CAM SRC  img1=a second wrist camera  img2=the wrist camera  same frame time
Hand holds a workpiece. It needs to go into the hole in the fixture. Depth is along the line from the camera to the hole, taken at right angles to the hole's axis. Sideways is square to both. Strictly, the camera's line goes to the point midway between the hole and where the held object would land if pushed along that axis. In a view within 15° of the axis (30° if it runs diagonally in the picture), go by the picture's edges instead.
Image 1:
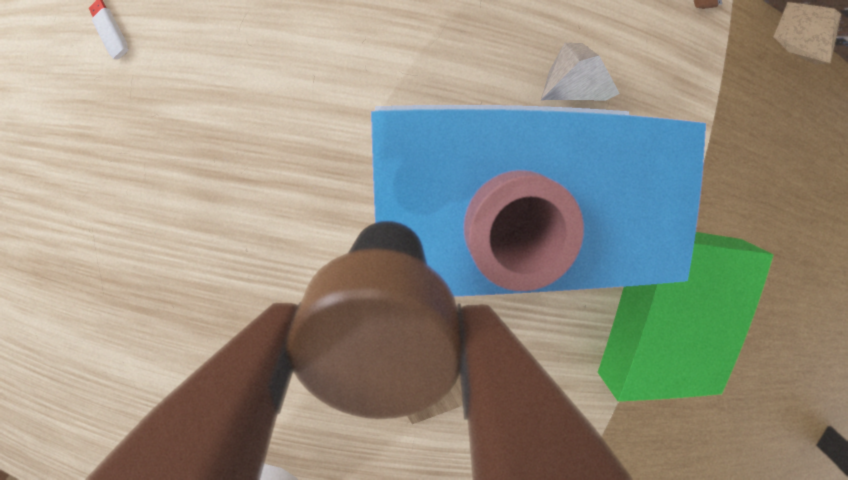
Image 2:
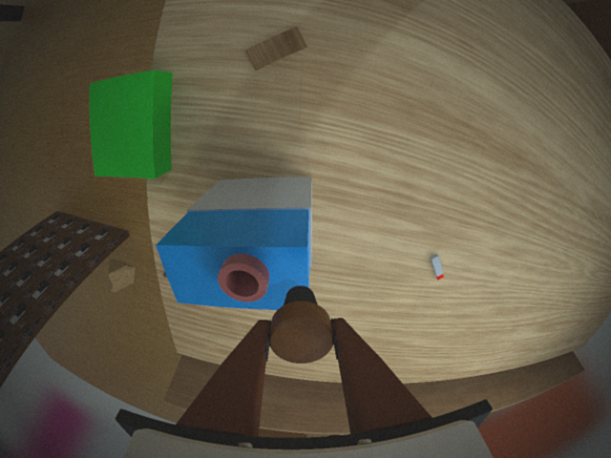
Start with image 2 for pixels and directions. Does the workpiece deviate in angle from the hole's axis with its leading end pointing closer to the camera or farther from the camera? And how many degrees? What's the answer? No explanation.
10.9° farther

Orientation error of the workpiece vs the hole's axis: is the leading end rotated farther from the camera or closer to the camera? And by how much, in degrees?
10.9° farther

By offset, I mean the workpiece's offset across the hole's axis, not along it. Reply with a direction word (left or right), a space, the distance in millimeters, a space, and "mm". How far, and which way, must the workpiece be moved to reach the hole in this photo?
left 39.2 mm

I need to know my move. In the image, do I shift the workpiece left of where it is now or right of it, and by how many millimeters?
Left of it, 39.2 mm

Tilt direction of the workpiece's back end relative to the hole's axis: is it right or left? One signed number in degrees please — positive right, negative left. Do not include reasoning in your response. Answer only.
0.8

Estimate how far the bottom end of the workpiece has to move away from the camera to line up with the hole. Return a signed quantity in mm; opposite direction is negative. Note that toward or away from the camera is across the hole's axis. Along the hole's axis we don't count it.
10.1

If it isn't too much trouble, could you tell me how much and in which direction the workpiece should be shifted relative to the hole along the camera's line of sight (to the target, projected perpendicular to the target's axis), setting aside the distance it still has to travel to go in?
10.1 mm away from the camera
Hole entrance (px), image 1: (528, 236)
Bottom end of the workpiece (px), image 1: (388, 252)
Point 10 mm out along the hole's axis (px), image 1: (539, 246)
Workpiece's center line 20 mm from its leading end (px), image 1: (382, 296)
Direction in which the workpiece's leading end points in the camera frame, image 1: [0.00, -0.46, 0.89]
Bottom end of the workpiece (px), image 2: (300, 297)
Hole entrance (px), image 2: (241, 284)
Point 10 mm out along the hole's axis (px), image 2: (238, 293)
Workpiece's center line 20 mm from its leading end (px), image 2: (300, 317)
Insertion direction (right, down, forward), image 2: [0.03, -0.46, 0.89]
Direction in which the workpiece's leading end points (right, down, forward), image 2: [-0.03, -0.29, 0.96]
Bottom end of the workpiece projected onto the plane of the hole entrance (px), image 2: (301, 285)
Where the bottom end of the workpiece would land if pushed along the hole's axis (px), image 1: (389, 239)
